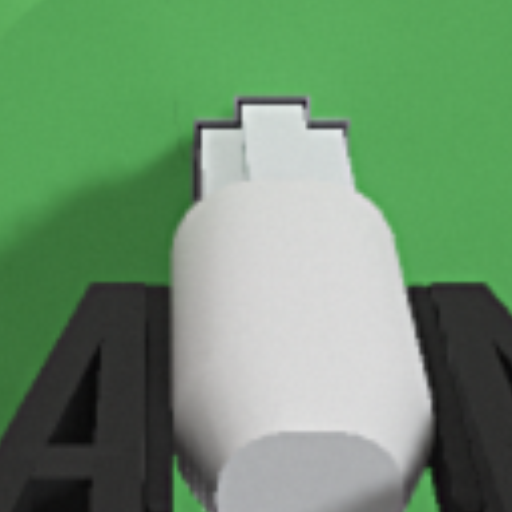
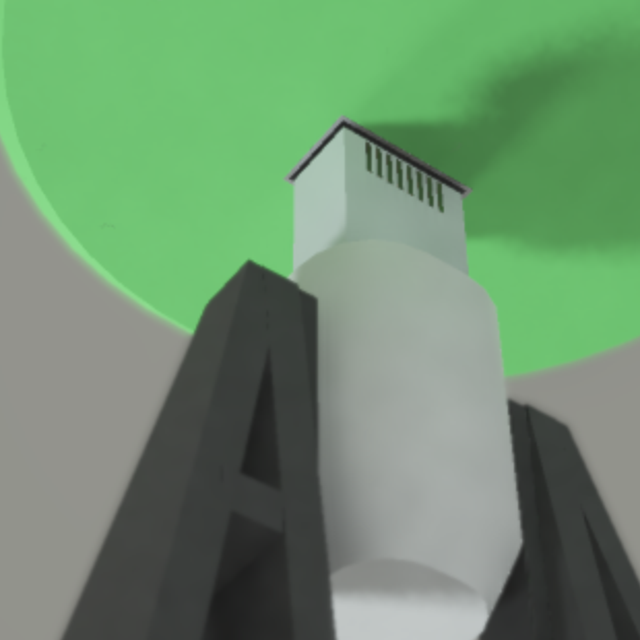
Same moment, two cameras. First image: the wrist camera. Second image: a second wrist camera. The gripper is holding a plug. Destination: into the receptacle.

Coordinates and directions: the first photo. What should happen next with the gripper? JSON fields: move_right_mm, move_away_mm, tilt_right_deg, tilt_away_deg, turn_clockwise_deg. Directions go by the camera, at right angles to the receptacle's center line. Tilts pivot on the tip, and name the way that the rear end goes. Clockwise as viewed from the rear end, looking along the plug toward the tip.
{"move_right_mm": 0.0, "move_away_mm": 0.0, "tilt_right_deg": 0, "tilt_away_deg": 0, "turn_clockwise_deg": 0}
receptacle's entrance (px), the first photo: [270, 162]
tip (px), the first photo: [270, 163]
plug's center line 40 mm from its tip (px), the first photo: [308, 480]
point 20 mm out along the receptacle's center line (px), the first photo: [286, 297]
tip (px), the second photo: [378, 185]
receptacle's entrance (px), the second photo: [378, 184]
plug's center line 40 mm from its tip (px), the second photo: [395, 593]
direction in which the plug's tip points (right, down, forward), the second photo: [0.00, -0.69, 0.73]
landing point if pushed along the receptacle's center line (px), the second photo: [378, 184]
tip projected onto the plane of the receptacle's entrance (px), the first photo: [270, 162]
